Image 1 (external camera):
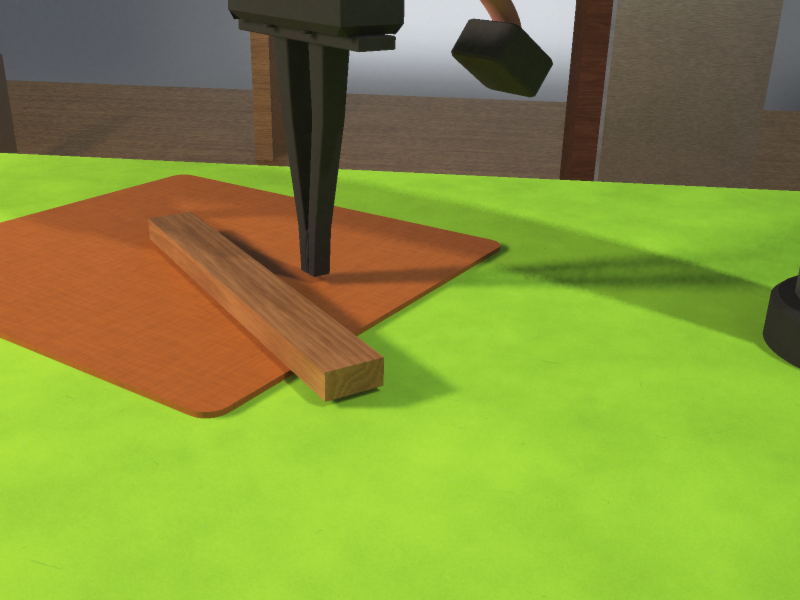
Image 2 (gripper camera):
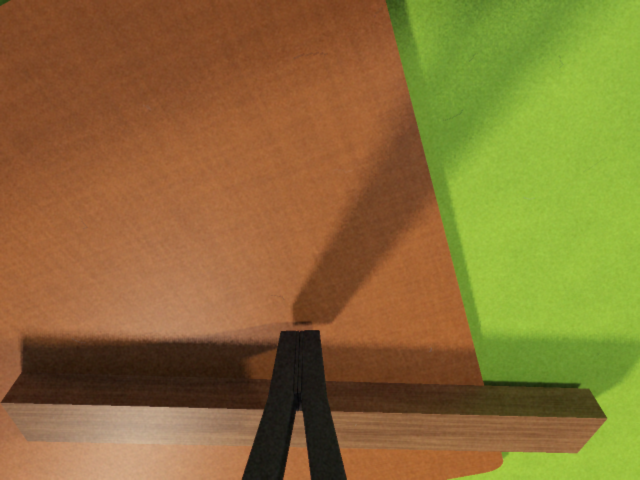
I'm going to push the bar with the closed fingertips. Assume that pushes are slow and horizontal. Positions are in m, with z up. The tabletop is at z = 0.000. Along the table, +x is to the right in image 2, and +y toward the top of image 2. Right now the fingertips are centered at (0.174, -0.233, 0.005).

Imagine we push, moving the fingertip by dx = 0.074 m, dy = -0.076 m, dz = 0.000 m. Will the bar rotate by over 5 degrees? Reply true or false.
true

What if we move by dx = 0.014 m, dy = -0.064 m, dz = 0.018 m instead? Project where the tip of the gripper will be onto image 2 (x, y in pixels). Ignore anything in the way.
(339, 478)

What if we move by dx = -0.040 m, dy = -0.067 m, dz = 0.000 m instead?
(215, 440)

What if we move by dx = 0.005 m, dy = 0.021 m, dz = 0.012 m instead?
(313, 324)
